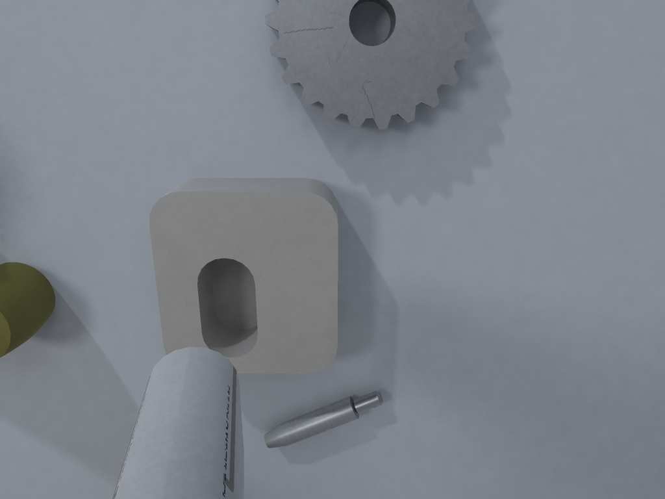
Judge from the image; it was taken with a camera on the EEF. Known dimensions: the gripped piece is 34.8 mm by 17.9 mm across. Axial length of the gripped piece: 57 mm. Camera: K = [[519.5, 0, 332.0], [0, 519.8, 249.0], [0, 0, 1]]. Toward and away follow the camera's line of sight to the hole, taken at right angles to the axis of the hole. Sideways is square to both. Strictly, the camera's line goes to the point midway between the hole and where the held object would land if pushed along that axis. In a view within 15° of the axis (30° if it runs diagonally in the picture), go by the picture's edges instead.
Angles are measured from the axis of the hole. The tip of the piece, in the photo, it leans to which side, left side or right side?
left
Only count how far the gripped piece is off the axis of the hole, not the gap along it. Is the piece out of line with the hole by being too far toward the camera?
Yes
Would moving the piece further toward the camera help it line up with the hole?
No
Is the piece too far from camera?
No
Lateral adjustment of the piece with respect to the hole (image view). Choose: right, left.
Left
